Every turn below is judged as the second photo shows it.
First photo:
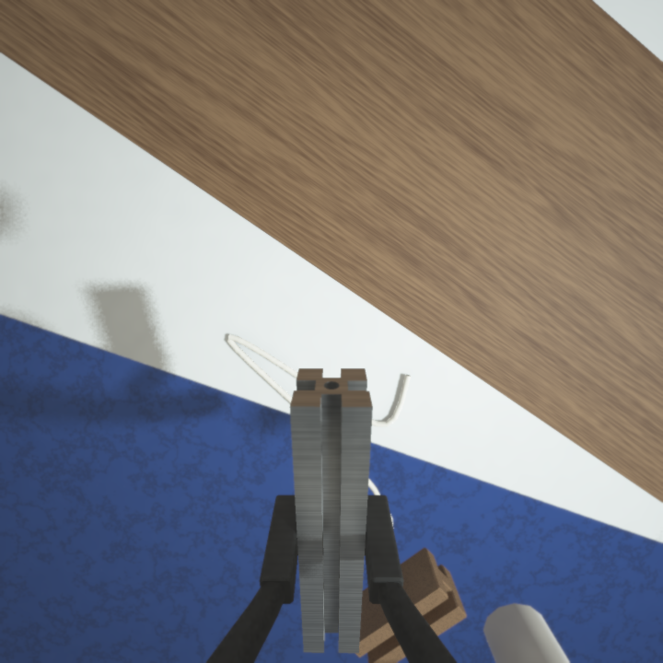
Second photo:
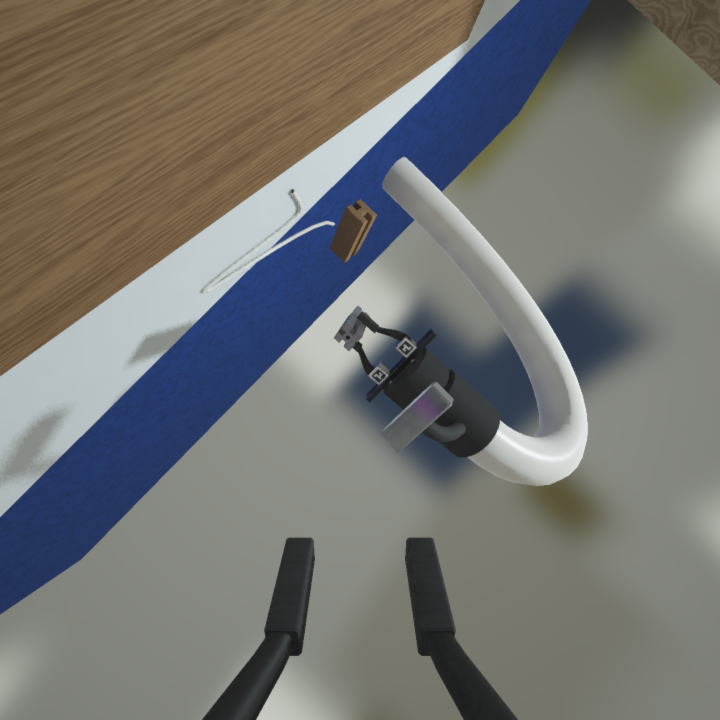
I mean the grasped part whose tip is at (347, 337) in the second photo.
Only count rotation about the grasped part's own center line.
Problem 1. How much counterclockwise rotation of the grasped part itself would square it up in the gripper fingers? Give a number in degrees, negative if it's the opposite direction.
0.5
